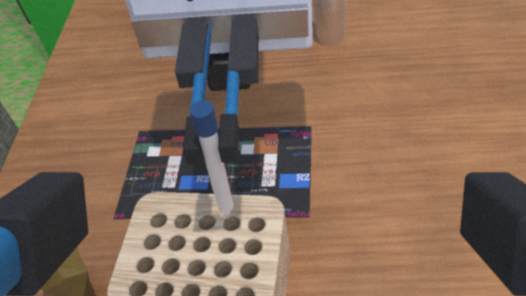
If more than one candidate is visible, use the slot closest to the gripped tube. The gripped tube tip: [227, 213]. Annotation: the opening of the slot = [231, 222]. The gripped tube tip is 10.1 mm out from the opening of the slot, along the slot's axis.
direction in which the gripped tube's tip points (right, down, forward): [0.07, 0.64, 0.77]
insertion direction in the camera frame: [0.10, 0.64, 0.76]
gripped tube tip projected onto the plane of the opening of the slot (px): [230, 222]
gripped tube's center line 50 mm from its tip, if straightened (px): [211, 163]
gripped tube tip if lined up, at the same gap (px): [228, 213]

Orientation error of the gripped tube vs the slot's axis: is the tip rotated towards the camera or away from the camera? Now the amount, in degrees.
away, 0.6°

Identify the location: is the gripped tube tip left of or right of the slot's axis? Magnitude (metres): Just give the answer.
left, 0.0007 m

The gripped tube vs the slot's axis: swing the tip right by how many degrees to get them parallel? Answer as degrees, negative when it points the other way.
1.8
